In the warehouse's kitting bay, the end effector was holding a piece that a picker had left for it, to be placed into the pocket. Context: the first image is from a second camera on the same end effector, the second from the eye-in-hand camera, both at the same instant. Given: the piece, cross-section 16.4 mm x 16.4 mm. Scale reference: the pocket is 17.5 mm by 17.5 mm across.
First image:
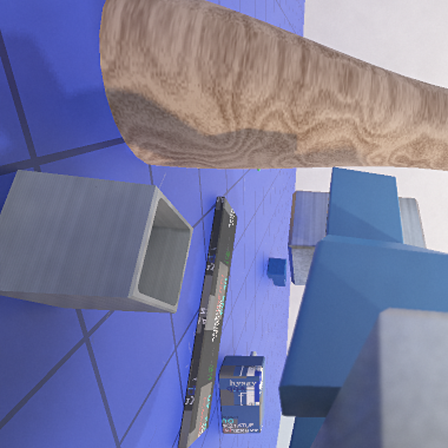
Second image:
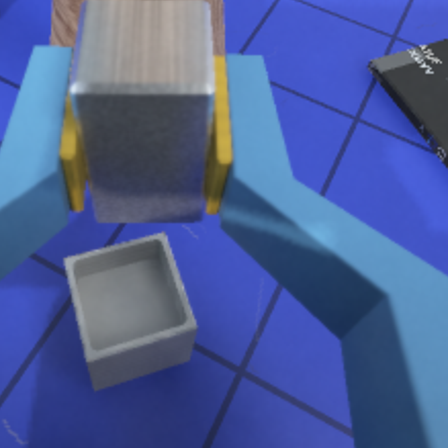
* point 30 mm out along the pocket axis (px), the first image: (323, 268)
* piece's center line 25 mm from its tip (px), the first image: (396, 243)

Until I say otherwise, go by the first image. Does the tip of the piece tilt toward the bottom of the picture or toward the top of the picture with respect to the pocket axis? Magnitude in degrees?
down, 3°
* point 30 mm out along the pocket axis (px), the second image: (125, 209)
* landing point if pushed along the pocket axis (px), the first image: (187, 229)
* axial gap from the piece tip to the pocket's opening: 23 mm
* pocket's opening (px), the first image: (168, 256)

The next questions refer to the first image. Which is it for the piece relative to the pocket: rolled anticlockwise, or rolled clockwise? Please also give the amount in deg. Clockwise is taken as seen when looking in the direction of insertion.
clockwise, 17°

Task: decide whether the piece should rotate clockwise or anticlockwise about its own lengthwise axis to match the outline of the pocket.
anticlockwise
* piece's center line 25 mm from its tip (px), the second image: (145, 66)
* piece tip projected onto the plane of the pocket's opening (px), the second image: (148, 244)

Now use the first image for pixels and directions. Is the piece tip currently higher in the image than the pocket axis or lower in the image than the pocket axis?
higher

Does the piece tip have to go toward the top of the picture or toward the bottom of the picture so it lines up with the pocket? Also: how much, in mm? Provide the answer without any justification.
down, 6 mm
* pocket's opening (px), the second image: (128, 291)
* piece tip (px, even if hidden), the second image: (150, 180)

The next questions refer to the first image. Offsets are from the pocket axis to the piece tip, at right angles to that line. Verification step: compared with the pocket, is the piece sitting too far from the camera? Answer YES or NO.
YES

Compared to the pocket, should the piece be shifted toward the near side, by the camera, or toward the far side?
Toward the near side, 8 mm.
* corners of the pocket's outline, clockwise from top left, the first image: (159, 195), (191, 230), (175, 306), (136, 291)
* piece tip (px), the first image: (292, 238)
